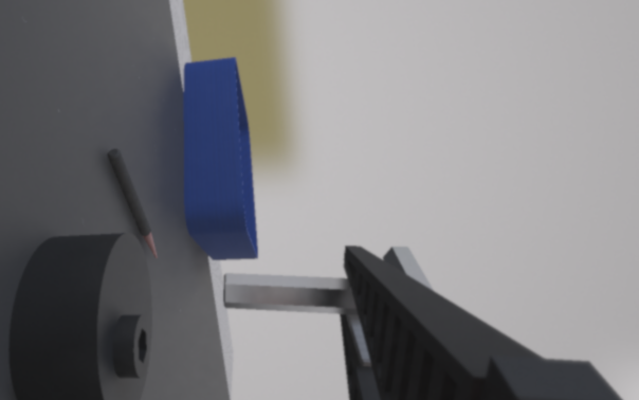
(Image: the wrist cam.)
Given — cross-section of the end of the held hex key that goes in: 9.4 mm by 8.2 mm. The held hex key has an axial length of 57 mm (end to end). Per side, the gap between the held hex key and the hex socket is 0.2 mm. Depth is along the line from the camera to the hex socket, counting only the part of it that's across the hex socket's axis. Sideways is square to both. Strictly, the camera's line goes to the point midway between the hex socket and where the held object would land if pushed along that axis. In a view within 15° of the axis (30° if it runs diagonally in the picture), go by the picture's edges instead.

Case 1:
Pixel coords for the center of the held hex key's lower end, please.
(223,290)
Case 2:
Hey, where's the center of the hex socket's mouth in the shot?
(142,345)
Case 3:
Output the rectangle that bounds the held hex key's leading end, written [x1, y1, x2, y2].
[223, 276, 224, 305]
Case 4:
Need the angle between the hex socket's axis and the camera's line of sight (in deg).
74°
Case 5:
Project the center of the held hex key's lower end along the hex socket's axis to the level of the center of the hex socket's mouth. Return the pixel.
(135,292)
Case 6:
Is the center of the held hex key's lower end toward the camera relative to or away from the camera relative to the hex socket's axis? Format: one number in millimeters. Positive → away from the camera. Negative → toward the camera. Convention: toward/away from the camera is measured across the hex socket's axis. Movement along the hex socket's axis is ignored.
-9
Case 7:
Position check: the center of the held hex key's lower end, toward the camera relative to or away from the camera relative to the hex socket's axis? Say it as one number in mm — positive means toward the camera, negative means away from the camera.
9
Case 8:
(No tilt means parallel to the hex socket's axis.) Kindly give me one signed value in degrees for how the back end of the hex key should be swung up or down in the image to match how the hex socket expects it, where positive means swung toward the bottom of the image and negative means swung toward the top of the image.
-4°
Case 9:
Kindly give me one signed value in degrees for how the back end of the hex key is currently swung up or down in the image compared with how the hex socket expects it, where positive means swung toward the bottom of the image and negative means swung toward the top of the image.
+4°
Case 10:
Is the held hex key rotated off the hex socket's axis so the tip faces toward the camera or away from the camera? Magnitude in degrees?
toward, 6°
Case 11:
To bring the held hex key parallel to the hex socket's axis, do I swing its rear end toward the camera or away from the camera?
toward
